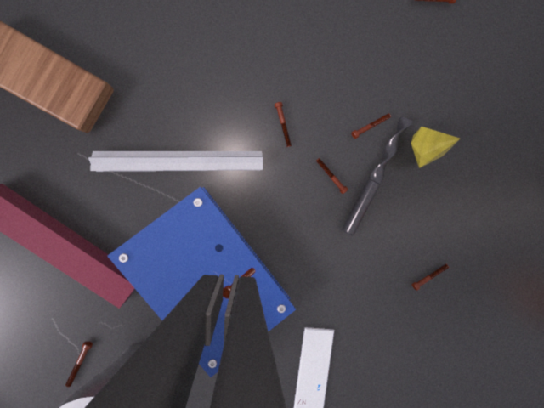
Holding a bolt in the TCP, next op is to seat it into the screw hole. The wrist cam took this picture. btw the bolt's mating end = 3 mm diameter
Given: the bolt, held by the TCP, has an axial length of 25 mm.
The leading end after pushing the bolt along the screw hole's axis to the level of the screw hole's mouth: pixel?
(250, 262)
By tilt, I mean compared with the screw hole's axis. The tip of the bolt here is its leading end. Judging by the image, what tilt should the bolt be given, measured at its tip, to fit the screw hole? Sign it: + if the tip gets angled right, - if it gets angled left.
-27°
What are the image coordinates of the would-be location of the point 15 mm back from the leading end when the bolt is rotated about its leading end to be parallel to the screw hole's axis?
(254, 280)
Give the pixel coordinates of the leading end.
(252, 270)
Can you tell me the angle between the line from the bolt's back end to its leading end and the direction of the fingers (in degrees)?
21
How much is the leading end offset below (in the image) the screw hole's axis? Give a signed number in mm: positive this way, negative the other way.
7.6
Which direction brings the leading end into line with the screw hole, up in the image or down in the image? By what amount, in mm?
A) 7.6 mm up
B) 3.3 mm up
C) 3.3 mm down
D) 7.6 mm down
A
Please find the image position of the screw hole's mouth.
(219, 248)
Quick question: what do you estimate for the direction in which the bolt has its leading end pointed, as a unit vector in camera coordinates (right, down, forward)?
[0.34, -0.15, 0.93]
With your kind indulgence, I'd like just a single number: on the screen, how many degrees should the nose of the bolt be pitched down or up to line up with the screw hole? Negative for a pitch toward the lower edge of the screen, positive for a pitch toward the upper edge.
-6°
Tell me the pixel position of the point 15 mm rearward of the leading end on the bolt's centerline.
(237, 283)
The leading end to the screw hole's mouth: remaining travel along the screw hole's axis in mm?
Hard to tell from nearly end-on: roughly 12 to 29 mm. A look from the side would help.
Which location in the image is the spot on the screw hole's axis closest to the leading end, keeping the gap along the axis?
(217, 255)
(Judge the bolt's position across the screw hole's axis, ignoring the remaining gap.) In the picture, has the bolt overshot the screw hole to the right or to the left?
It has overshot to the right.
